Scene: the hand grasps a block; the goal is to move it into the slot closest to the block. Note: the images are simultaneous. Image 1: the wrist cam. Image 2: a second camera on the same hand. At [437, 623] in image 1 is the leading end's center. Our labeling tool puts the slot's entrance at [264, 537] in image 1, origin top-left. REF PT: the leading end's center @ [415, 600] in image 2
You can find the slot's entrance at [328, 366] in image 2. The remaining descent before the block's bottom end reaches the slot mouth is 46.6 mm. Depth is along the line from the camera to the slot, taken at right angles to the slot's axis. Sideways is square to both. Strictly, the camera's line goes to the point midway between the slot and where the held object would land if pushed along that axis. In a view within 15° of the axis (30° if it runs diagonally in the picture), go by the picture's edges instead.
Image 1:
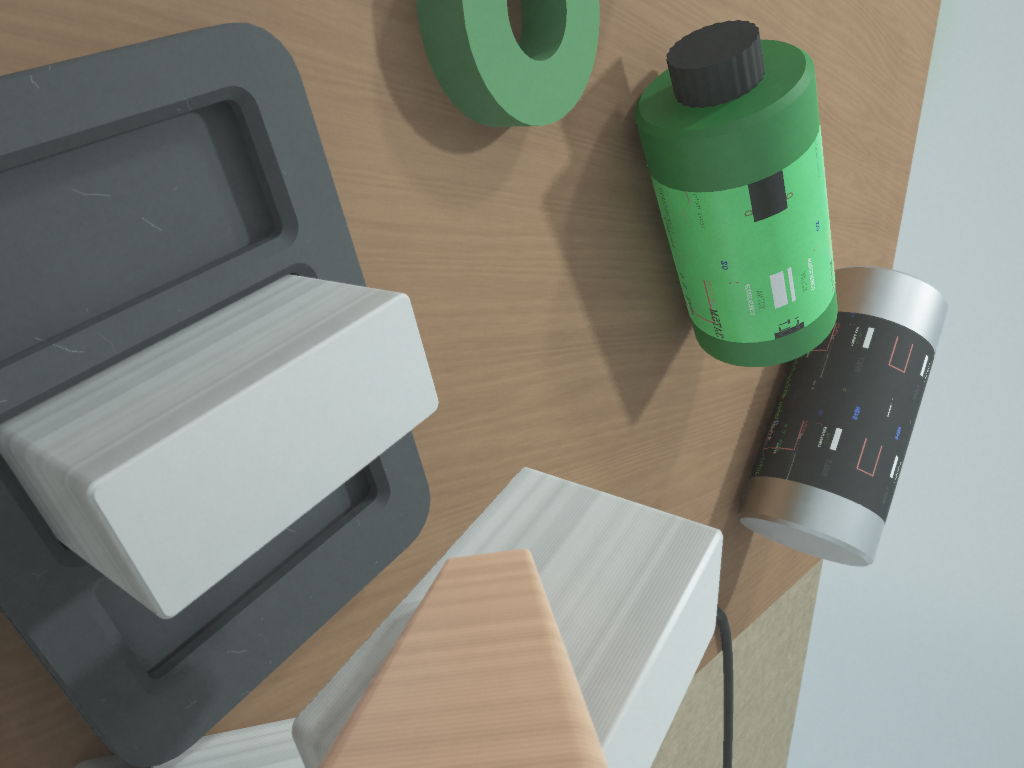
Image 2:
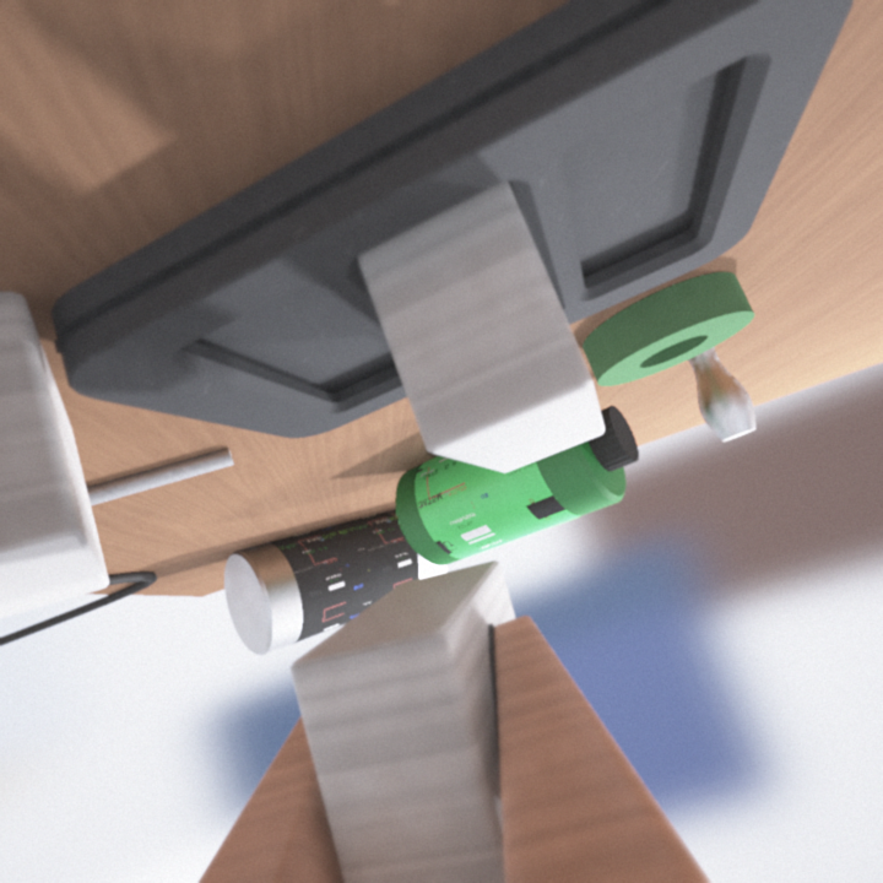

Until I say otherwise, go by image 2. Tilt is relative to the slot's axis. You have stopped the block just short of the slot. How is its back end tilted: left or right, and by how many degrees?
Left, 3°

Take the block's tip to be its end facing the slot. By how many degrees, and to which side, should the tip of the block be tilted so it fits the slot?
3° to the left

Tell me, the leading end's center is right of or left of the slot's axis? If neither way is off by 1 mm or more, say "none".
right

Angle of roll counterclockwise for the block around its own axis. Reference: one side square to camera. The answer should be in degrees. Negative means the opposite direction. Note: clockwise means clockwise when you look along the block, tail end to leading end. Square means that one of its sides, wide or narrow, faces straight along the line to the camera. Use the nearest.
18

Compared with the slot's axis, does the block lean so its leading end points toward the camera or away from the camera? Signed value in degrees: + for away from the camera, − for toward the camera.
-7

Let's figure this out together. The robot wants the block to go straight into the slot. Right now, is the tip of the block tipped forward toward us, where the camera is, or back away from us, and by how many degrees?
Forward toward us, 7 degrees.

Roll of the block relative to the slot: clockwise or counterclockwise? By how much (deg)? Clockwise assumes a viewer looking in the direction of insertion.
clockwise, 2°

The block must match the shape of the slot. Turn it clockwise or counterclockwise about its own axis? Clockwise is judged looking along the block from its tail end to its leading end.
counterclockwise
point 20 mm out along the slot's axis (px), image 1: [329, 573]
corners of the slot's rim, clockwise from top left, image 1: [95, 592], [354, 408], [385, 498], [159, 689]
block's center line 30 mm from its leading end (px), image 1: [615, 708]
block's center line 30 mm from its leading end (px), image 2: [462, 770]
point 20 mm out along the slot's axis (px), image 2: [360, 463]
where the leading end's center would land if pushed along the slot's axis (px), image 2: [335, 363]
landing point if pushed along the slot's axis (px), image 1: [263, 531]

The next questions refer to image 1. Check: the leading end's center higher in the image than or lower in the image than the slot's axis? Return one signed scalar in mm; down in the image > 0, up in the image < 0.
-1
